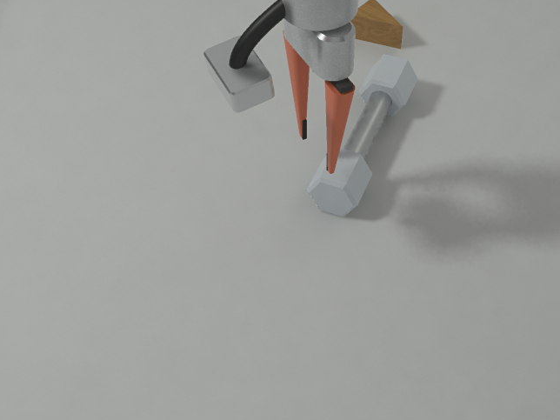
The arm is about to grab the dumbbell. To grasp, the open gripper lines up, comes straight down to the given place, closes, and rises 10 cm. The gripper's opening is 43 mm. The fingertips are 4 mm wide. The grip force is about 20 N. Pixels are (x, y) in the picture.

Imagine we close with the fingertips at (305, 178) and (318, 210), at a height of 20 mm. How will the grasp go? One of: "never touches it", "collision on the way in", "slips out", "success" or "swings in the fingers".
slips out
